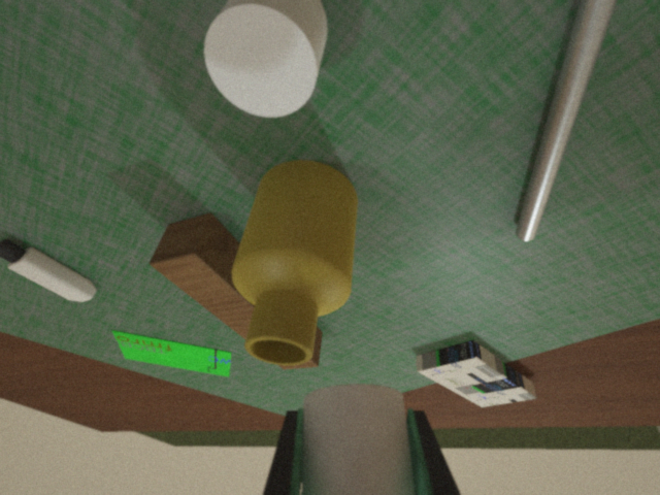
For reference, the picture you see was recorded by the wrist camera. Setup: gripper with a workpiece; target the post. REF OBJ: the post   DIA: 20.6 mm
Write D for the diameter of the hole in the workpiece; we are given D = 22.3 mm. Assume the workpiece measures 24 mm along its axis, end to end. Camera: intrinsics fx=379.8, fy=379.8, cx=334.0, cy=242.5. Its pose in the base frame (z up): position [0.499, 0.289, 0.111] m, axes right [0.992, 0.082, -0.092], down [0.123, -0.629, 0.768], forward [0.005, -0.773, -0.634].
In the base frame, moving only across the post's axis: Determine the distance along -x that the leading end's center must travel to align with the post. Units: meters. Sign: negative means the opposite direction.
0.0227
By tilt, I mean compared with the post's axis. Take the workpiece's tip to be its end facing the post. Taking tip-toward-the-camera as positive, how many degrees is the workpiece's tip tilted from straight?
2 degrees
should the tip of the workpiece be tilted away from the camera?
yes
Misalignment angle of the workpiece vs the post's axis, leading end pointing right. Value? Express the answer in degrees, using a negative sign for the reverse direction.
-7
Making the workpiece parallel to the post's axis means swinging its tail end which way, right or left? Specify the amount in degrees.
7 deg left
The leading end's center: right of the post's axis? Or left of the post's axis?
Right
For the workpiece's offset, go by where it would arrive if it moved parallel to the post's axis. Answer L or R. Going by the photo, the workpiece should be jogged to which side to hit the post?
L
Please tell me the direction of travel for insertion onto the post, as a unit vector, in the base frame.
[0.00, 0.00, -1.00]
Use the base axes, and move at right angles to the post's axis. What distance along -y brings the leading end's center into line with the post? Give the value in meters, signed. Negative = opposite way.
0.0056
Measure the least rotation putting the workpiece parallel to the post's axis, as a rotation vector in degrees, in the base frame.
[-2, -7, 0]
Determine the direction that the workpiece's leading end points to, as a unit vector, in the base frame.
[-0.12, 0.04, -0.99]
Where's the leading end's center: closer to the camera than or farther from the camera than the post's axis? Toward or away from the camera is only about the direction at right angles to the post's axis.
Closer
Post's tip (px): (278, 352)
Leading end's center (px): (353, 398)
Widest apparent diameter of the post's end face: 66 px
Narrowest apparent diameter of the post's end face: 26 px
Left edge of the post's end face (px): (245, 348)
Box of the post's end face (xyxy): [245, 337, 310, 365]
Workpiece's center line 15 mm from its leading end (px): (356, 462)
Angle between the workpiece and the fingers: 29 deg
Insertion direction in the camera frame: [0.09, -0.77, 0.63]
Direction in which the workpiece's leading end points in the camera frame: [-0.02, -0.80, 0.60]
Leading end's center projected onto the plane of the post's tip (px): (355, 354)
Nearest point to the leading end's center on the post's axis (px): (270, 394)
